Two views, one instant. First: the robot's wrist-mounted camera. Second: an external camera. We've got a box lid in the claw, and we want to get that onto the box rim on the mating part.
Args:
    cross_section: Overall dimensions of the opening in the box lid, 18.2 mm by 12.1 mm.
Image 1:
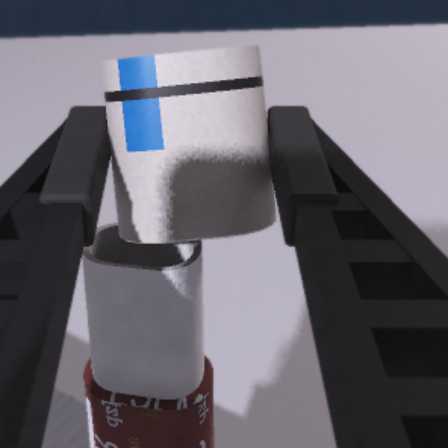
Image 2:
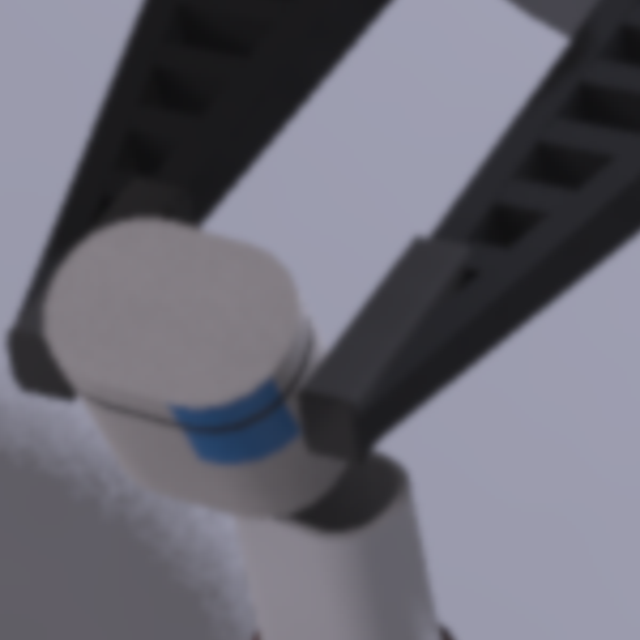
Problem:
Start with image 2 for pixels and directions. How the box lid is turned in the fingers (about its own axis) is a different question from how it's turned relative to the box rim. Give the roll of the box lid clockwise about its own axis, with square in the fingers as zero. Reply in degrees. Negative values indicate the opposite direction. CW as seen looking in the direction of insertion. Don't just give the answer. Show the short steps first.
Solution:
Across its bottom, its midline runs from (199, 507) to (271, 351)
Square in the fingers, that would run from (201, 507) to (269, 350)
So it's rolled about 1° clockwise
=> 1
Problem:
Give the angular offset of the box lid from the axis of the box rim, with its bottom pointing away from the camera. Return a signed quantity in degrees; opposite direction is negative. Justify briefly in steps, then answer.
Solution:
If it were straight, the box lid would be seen about 46° from end-on
It's seen about 28° from end-on
Its top leans 46 - 28 = 18° toward the camera, so its bottom points away from the camera
=> 18
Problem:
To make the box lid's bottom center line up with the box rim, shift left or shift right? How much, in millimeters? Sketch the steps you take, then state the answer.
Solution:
Bottom at (235, 428), box rim at (318, 481)
Gap along the axis ≈ 3.4 mm
Pushed straight on, it lands at (241, 455)
Its miss has a component of 69.3 px left
Scale that way ≈ 11.7 px/mm
Offset = 69.3 / 11.7 = 5.9 mm
=> Right, 5.9 mm
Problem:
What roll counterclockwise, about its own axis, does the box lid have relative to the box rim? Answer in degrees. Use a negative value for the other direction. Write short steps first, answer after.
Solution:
Across its bottom, its midline runs from (199, 507) to (271, 351)
Matched to the box rim, that would run from (184, 501) to (287, 357)
So it's rolled about 12° counterclockwise
=> 12
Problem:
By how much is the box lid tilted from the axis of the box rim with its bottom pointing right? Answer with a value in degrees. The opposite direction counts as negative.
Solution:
7
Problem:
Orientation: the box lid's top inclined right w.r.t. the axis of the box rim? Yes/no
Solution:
No
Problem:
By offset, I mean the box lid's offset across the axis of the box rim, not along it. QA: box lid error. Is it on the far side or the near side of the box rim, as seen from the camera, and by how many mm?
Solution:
Far side, 5.4 mm
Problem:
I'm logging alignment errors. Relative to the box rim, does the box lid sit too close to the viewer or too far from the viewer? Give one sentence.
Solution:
It sits too far from the viewer.
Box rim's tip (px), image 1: (141, 245)
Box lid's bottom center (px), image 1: (198, 227)
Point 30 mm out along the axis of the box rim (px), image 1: (131, 40)
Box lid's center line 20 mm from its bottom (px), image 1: (183, 82)
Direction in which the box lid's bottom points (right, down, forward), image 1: [0.10, 0.99, 0.02]
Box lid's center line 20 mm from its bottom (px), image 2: (182, 331)
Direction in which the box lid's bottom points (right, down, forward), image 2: [0.01, 0.52, 0.85]
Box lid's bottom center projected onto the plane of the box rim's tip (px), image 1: (198, 247)
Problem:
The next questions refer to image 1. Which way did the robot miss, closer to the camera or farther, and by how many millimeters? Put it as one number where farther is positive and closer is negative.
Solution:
-1.3 mm
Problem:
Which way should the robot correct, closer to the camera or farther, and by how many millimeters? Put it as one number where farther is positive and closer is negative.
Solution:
+1.3 mm
